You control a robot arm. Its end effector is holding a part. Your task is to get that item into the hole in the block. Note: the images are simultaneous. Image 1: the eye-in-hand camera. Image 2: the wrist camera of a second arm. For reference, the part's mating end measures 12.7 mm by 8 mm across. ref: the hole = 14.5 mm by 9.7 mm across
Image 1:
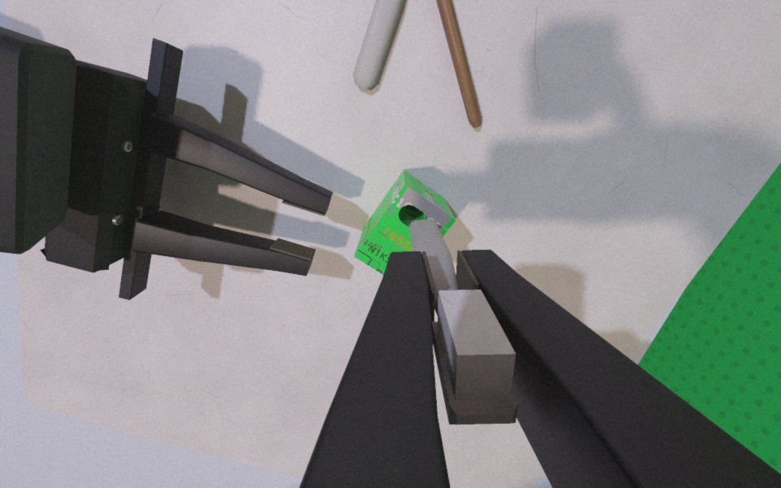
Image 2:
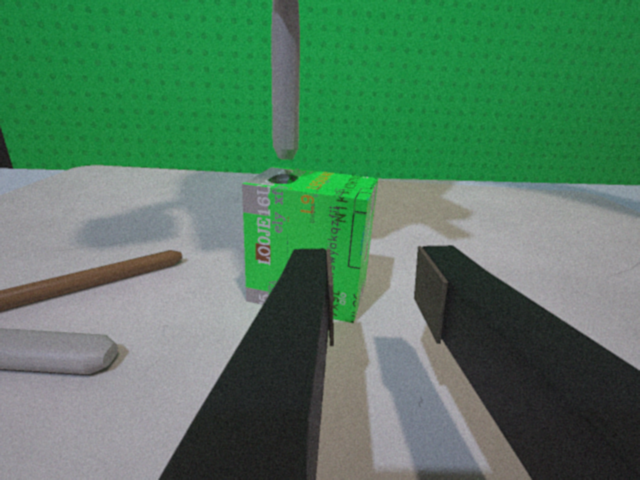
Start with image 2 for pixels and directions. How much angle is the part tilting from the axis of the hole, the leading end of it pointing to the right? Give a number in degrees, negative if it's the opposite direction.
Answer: +1

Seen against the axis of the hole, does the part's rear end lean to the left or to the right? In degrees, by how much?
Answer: Left, 1 degree

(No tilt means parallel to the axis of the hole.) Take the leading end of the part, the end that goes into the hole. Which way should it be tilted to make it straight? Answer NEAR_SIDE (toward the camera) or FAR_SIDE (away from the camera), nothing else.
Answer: FAR_SIDE

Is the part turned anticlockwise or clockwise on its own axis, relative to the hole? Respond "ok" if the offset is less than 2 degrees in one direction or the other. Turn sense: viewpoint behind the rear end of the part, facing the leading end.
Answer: Anticlockwise

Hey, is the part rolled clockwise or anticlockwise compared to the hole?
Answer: Anticlockwise

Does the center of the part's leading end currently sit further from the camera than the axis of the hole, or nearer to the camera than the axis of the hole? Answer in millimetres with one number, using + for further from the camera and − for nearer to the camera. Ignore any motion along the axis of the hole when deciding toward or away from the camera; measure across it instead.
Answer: +4.3

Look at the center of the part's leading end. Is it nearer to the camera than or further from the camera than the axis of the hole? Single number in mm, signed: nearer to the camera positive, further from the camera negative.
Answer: -4.3

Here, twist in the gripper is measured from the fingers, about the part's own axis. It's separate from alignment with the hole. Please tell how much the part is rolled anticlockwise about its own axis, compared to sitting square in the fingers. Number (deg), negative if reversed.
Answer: 0
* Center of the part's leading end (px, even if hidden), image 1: (422, 225)
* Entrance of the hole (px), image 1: (413, 217)
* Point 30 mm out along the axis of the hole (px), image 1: (415, 239)
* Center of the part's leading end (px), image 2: (285, 157)
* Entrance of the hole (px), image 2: (283, 178)
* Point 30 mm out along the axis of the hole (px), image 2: (284, 89)
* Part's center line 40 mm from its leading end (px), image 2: (285, 32)
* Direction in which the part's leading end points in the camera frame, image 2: [-0.04, 0.92, 0.39]
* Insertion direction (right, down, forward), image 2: [-0.06, 0.91, 0.41]
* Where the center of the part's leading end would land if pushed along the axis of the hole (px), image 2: (285, 175)
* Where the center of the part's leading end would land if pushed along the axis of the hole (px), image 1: (421, 221)
